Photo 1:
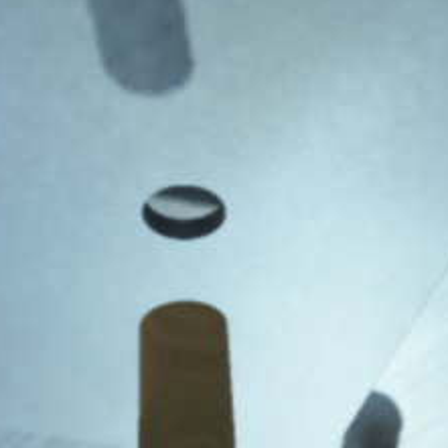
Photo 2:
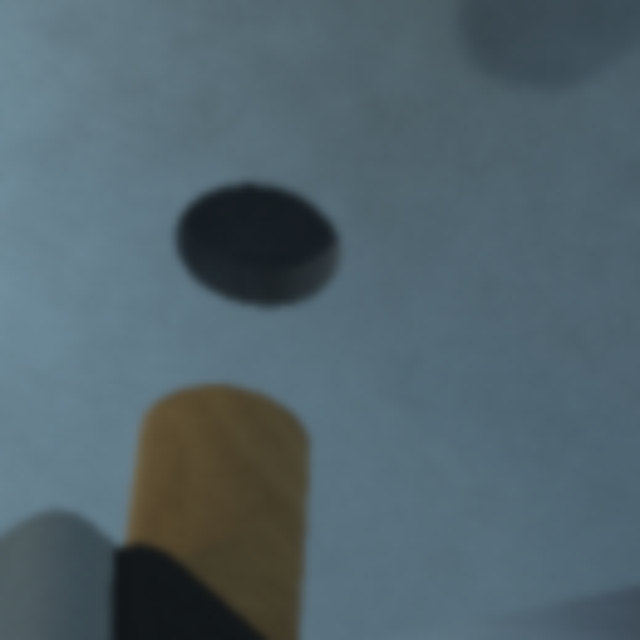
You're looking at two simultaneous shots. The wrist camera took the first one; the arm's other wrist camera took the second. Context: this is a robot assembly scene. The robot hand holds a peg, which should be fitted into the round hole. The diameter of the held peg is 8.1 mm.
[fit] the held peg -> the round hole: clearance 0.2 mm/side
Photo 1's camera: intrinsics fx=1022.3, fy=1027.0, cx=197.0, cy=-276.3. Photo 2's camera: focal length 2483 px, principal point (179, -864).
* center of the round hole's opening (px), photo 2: (257, 245)

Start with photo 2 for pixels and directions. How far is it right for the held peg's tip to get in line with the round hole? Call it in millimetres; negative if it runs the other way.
0.5
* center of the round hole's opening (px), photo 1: (184, 213)
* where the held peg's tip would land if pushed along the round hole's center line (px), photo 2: (247, 252)

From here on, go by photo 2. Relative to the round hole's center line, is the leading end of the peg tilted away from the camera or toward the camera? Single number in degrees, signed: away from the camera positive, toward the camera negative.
-2
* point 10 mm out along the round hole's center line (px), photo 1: (182, 311)
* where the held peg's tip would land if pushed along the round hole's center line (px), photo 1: (184, 217)
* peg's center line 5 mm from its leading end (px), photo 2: (215, 545)
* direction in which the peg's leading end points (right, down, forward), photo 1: [-0.04, -0.49, 0.87]

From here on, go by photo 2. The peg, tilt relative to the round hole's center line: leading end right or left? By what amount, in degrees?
left, 1 deg
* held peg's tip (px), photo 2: (224, 443)
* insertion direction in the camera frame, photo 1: [0.00, -0.48, 0.88]
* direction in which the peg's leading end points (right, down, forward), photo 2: [0.10, -0.44, 0.89]
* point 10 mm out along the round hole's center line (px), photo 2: (237, 418)
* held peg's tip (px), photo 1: (183, 327)
